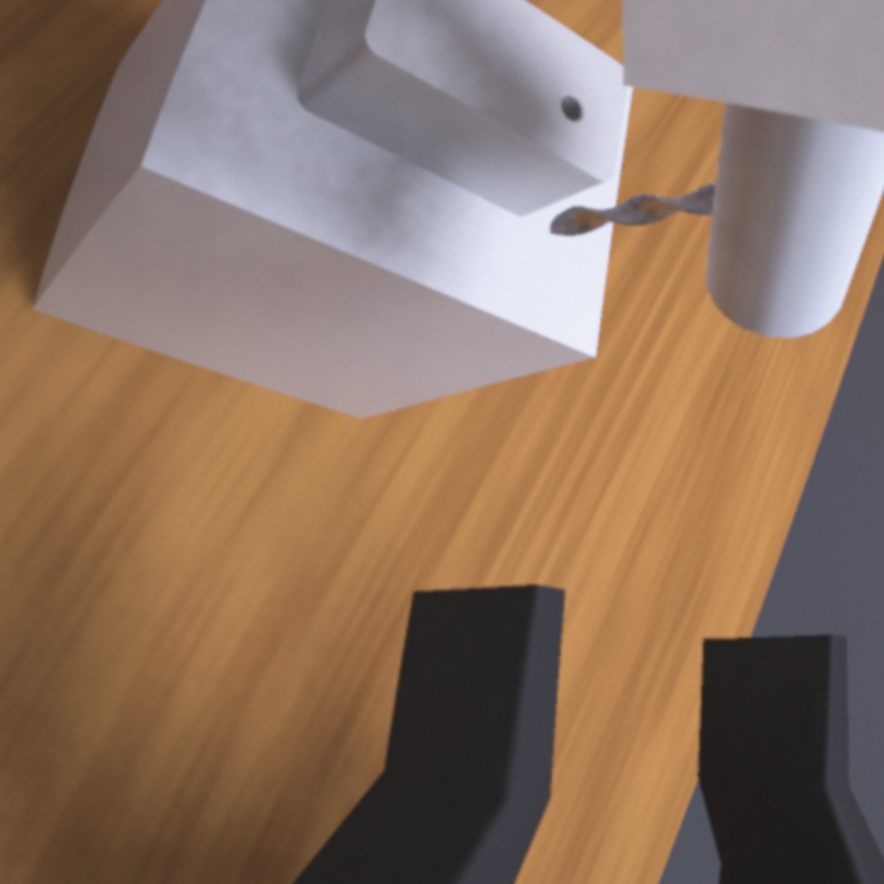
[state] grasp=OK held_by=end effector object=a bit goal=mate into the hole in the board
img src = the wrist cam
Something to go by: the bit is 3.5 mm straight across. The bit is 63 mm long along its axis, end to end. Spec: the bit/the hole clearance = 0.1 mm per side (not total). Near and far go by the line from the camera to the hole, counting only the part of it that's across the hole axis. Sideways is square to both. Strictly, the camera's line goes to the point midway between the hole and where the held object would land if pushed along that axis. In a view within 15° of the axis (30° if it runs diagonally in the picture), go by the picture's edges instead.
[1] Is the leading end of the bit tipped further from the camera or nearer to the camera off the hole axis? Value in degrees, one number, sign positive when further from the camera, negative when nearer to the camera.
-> -10
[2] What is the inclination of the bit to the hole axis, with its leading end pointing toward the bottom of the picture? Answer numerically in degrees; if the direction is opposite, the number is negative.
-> -11
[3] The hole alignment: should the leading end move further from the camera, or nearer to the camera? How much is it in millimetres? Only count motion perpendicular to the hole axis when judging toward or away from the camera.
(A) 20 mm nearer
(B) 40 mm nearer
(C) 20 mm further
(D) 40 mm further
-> C
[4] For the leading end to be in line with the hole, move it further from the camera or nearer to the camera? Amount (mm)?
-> further, 20 mm
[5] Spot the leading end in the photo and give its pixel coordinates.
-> [555, 224]
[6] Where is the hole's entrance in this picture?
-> [572, 107]
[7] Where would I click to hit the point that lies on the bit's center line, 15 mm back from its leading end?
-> [668, 205]
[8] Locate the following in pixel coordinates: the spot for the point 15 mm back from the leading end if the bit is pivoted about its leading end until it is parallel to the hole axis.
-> [647, 187]
